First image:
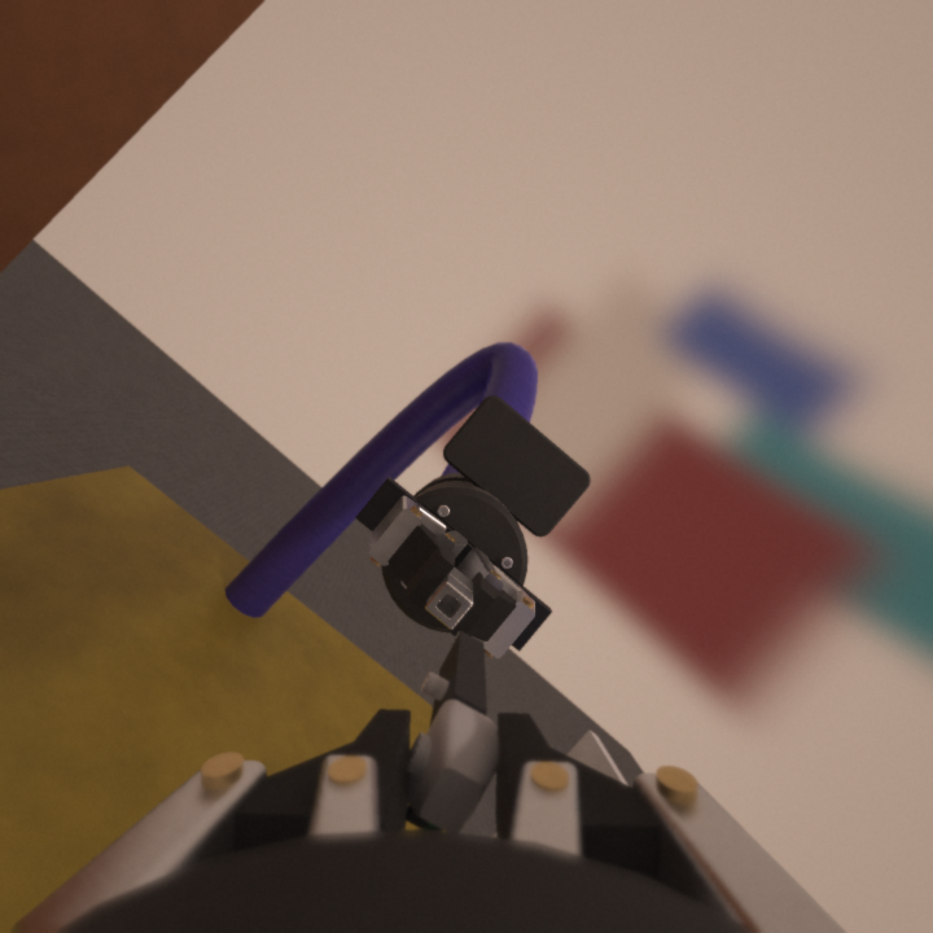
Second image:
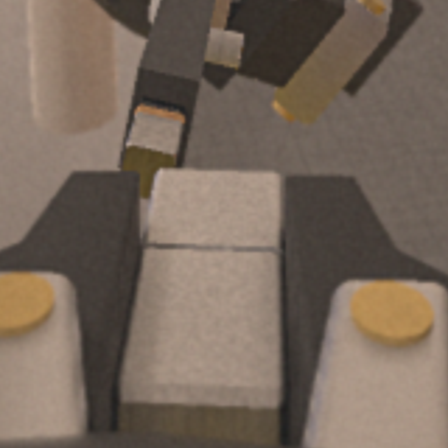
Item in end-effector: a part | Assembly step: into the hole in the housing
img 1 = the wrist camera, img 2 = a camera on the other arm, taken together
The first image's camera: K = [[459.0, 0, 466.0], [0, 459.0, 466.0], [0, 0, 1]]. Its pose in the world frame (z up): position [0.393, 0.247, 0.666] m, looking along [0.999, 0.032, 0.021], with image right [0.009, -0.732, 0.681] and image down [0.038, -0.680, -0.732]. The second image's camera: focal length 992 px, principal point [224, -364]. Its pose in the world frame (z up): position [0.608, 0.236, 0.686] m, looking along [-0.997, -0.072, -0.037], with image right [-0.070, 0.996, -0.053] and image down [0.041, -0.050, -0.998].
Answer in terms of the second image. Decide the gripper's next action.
Twist the part 11 degrees clockwise, as seen from its rear end. Shift the part 7 mm to the right and 3 mm toward the viewer. Then guide it straight in.
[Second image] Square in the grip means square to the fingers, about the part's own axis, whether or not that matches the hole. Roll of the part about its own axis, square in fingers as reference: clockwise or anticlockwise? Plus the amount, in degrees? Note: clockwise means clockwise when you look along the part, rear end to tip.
Clockwise, 27 degrees
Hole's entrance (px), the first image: [448, 606]
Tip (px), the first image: [463, 642]
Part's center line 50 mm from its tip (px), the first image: [454, 759]
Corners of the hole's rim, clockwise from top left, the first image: [447, 592], [462, 604], [450, 619], [435, 607]
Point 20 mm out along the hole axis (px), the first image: [444, 631]
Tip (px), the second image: [146, 173]
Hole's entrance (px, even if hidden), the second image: [218, 232]
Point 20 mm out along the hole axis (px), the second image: [227, 113]
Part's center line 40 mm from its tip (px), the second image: [188, 9]
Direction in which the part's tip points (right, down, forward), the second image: [-0.06, 0.01, -1.00]
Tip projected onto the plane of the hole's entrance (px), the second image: [129, 251]
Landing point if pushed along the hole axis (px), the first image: [463, 626]
